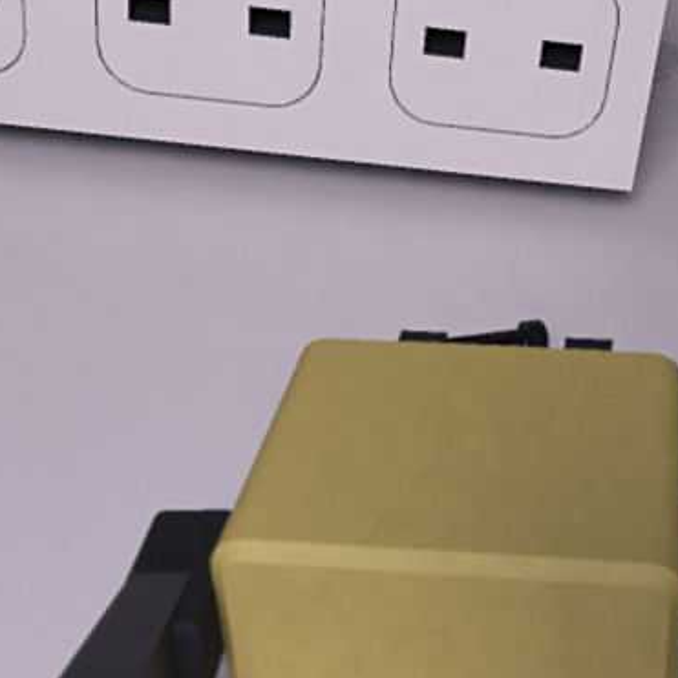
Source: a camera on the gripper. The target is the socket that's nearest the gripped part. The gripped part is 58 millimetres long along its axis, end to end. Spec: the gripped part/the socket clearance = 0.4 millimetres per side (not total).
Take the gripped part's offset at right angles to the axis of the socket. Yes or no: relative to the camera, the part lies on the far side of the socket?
Yes

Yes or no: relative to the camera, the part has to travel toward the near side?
Yes

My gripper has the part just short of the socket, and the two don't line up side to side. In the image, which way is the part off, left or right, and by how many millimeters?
Left, 1 mm

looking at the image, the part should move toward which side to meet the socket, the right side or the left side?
the right side

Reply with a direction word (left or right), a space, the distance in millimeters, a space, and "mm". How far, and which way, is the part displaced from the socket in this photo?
left 1 mm

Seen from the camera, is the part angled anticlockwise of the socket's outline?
Yes

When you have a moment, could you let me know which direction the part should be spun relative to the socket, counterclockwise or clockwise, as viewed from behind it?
Clockwise

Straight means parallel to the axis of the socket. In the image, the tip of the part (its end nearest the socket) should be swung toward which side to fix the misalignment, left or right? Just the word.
left
